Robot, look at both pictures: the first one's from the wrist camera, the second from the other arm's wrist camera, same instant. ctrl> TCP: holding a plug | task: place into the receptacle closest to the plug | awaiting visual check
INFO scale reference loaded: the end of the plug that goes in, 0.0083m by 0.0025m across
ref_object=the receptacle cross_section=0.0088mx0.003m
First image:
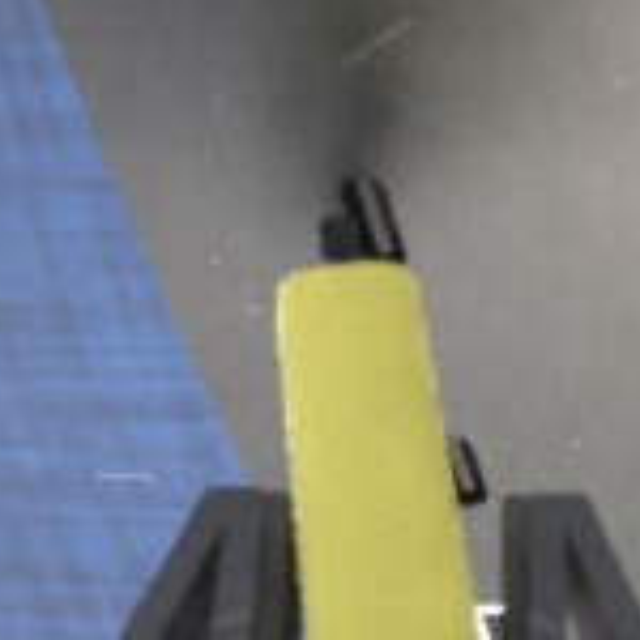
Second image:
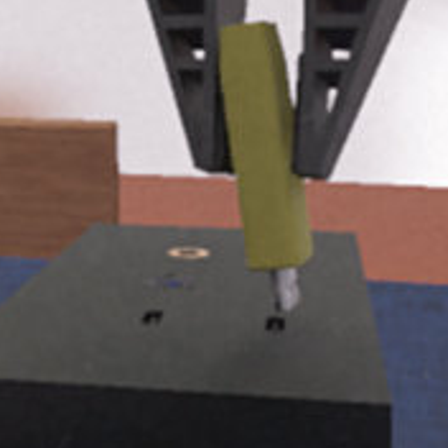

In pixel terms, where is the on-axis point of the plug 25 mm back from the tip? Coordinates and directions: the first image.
(383,580)

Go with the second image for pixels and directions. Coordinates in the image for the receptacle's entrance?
(275,323)

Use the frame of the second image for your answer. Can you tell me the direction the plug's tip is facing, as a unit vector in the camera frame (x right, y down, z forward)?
[0.14, 0.99, 0.00]

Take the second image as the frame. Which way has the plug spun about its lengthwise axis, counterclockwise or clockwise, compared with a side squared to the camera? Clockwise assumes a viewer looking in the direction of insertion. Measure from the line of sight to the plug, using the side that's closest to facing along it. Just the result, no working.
clockwise

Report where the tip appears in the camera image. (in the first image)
(340,257)

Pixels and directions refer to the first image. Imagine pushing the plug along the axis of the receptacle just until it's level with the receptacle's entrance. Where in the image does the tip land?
(343,228)

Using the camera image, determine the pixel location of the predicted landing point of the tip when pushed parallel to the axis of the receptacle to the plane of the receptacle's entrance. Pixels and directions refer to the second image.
(287,324)

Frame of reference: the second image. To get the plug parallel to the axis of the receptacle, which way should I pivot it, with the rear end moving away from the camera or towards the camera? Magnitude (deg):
towards, 3°

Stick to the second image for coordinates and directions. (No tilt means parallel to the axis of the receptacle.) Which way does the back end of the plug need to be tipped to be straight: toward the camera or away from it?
The back end needs to be tipped toward the camera.

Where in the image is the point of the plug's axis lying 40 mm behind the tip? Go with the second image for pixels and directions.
(252,52)

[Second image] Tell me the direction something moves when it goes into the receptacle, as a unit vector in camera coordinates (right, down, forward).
[0.00, 1.00, 0.08]

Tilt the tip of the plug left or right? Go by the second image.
Left

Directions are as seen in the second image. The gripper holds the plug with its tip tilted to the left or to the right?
The tip is tilted to the right.

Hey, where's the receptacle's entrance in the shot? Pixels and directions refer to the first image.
(373,225)

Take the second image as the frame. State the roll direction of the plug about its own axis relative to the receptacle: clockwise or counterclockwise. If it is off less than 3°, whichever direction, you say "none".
clockwise

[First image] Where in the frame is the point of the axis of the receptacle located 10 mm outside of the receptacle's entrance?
(364,338)

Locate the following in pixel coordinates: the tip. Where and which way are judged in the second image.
(288,307)

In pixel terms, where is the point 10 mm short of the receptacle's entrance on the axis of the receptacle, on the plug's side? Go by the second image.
(275,260)

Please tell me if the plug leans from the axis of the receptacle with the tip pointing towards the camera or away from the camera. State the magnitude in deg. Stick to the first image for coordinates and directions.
0°
